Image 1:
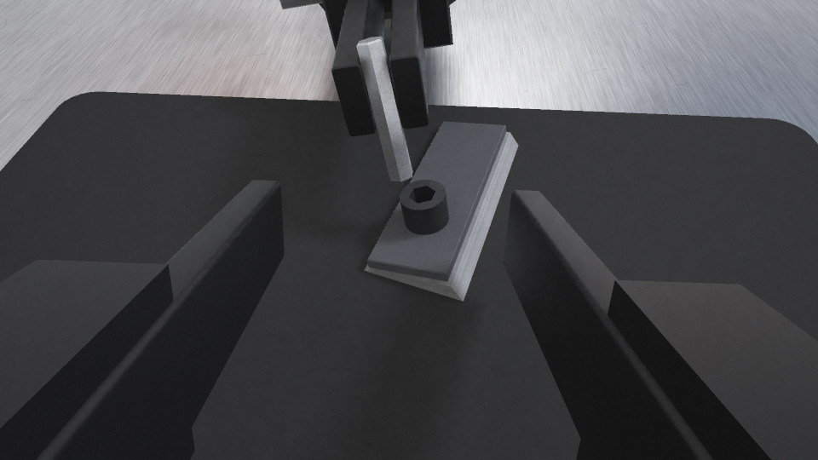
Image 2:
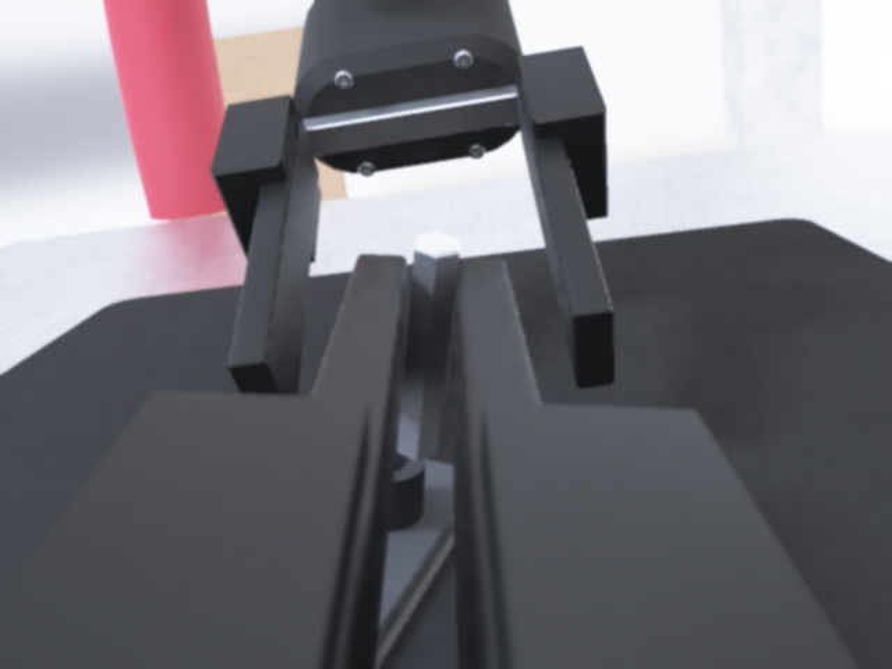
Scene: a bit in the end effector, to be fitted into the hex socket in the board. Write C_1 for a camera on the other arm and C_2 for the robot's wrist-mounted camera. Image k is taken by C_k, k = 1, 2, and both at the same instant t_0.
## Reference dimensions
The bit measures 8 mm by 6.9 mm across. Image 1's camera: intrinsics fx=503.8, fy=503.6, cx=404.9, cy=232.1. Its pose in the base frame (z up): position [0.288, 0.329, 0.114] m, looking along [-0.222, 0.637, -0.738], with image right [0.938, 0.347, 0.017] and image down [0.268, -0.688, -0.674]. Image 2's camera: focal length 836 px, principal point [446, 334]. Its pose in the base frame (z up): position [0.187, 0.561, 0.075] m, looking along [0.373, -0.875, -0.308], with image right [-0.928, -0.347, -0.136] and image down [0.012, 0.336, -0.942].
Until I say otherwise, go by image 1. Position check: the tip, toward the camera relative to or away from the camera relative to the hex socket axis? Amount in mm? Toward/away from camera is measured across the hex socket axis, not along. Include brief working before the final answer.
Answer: Image 1: tip at [401, 177], hex socket at [422, 194]
Image 2: tip at [416, 448], hex socket at [386, 461]
Let g be the gap along the axis, d the offset away from image 1's camera, and s the offset to the right in image 1
s ≈ -5.3 mm
In image 1 it looks 6.2 mm out along the axis: 0.77 g + 0.63 d + 0.01 s = 6.2
In image 2 it looks 2.3 mm out along the axis: 0.86 g - 0.51 d - 0.03 s = 2.3
Solving: g = 4.9 mm, d = 4.0 mm
So: Away, 4.0 mm
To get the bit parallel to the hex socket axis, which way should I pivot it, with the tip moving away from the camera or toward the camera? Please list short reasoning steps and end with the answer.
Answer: If it were straight, the bit would be seen about 53° from end-on
It's seen about 65° from end-on
Its rear end leans 65 - 53 = 12° away from the camera, so its tip points toward the camera
So: Away
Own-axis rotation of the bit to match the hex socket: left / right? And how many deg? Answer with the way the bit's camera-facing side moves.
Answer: Left, 21°
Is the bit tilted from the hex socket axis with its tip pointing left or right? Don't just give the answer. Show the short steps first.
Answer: Tip at [401, 177]
30 mm back along its center line: [379, 81]
If it were straight, that would be at [383, 89]
The difference has a component of 3.6 px left
At about 3.65 px/mm, that's 3.6 / 3.65 = 1.0 mm
Its rear end leans asin(1.0 / 30) = 2° that way, so its tip points right
So: Right
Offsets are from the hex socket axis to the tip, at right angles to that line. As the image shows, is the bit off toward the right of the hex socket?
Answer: No
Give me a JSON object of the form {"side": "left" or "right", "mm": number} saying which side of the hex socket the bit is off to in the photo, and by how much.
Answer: {"side": "left", "mm": 5.3}
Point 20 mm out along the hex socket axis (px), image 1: [413, 140]
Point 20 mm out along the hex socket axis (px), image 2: [387, 361]
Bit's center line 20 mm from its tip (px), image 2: [426, 357]
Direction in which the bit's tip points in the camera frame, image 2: [-0.09, 0.83, 0.56]
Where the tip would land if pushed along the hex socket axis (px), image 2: [416, 471]
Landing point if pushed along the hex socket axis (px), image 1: [404, 189]
